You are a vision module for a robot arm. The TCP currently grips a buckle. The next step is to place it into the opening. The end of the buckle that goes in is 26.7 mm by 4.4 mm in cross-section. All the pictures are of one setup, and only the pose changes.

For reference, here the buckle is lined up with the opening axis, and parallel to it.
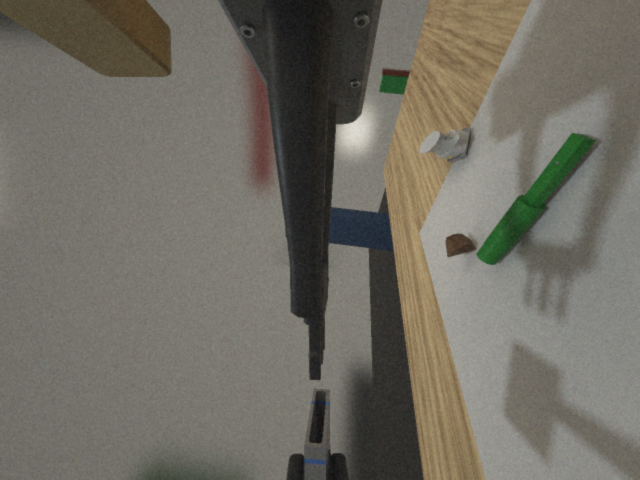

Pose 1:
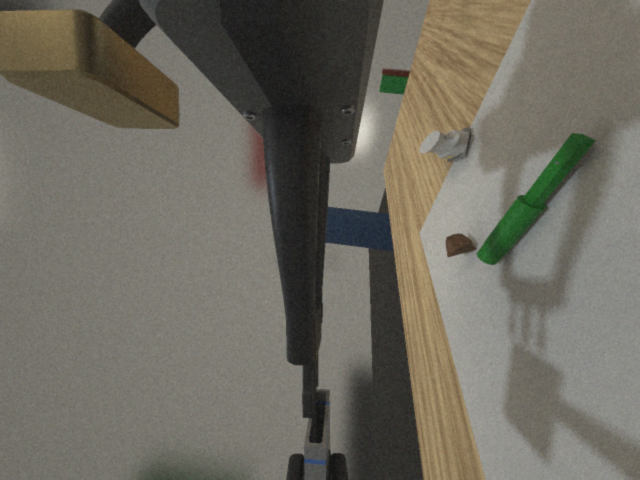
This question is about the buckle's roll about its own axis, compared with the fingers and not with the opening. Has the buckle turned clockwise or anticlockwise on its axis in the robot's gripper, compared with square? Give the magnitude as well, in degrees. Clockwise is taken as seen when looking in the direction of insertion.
0 degrees
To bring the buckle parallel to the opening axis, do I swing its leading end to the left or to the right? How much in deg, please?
Right, 1 degree
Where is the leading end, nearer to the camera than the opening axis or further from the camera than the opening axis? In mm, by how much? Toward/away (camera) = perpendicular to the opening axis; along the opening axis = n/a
Further, 6.6 mm
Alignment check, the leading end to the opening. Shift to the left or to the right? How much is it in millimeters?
Right, 3.3 mm
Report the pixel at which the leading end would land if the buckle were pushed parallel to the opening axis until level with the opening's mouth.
(311, 402)
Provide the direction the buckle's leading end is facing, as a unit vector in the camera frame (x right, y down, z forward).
[0.00, 1.00, -0.03]

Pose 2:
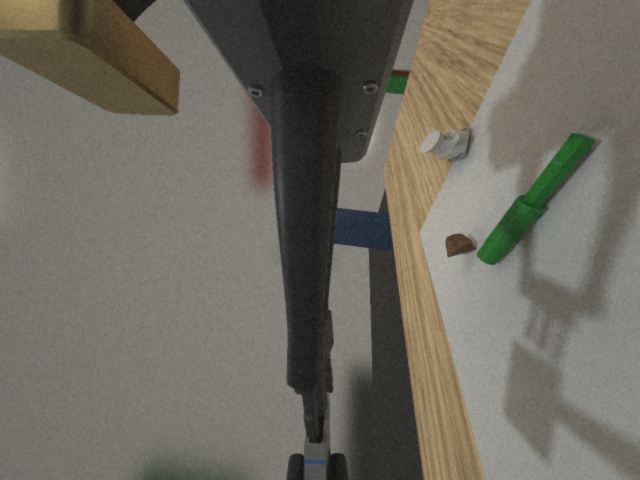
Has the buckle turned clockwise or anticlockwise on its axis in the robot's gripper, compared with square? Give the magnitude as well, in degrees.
Clockwise, 14 degrees
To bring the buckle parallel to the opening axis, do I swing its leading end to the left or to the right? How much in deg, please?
Left, 4 degrees
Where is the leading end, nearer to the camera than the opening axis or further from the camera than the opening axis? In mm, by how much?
Nearer, 1.7 mm
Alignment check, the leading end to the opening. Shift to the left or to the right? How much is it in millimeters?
Left, 1.2 mm
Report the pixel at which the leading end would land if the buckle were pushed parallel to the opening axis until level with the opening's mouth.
(321, 416)
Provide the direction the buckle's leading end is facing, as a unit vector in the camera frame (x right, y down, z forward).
[0.09, 0.97, 0.22]

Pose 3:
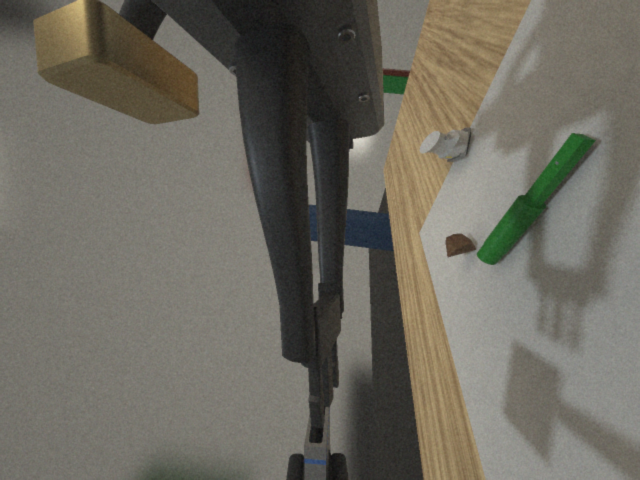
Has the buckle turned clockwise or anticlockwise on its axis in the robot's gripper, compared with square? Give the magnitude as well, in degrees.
0 degrees
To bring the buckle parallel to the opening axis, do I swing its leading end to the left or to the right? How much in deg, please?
Left, 2 degrees
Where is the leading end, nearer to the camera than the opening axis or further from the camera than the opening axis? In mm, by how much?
Nearer, 9.0 mm
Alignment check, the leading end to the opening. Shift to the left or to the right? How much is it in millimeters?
Left, 3.3 mm
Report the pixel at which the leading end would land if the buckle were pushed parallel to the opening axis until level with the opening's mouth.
(326, 431)
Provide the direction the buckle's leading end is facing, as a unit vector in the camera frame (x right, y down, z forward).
[0.05, 1.00, 0.05]

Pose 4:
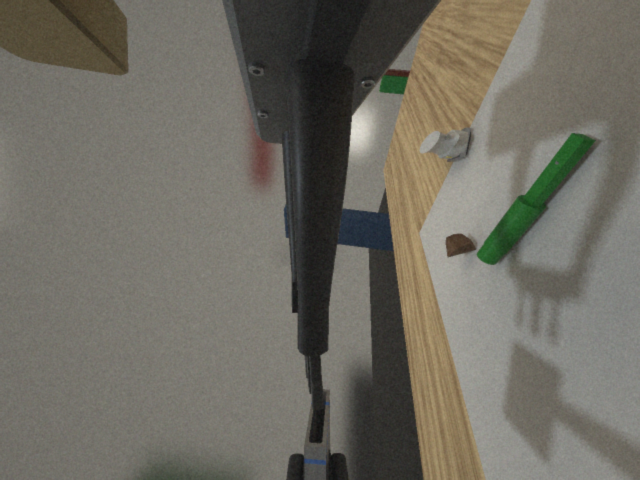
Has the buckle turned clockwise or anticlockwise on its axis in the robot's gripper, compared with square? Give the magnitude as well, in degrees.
0 degrees
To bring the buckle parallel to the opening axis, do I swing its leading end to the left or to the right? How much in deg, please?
Left, 3 degrees
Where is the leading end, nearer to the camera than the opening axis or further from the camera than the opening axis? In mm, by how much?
Further, 1.8 mm
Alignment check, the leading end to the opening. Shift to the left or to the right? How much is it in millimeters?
Right, 2.1 mm
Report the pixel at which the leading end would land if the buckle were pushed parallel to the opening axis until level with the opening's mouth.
(314, 410)
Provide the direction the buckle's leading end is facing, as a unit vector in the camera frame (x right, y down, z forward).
[0.06, 1.00, 0.02]

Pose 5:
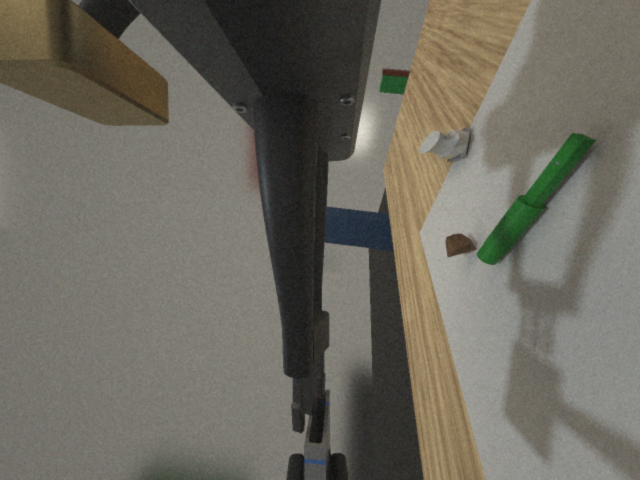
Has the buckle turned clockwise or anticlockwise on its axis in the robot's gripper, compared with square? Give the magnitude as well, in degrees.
Clockwise, 18 degrees
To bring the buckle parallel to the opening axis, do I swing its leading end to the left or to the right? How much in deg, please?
Right, 1 degree
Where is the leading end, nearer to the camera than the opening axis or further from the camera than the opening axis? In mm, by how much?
Further, 0.2 mm
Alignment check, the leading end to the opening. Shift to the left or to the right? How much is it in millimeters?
Right, 3.8 mm
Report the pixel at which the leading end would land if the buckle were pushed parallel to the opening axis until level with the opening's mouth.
(310, 413)
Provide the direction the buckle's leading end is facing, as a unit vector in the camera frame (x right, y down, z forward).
[0.00, 1.00, 0.00]

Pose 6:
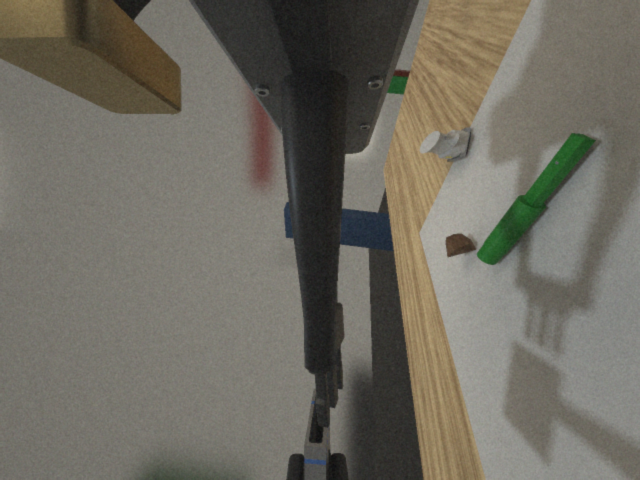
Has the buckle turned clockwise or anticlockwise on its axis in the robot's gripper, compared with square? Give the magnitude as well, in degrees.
Clockwise, 14 degrees
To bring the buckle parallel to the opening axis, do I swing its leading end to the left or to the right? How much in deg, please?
Left, 3 degrees
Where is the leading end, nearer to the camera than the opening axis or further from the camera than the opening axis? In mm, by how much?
Nearer, 0.4 mm
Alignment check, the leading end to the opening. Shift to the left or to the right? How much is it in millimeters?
Left, 5.8 mm
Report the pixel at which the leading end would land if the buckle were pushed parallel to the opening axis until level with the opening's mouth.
(332, 414)
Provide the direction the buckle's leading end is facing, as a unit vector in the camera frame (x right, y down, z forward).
[0.07, 1.00, 0.07]
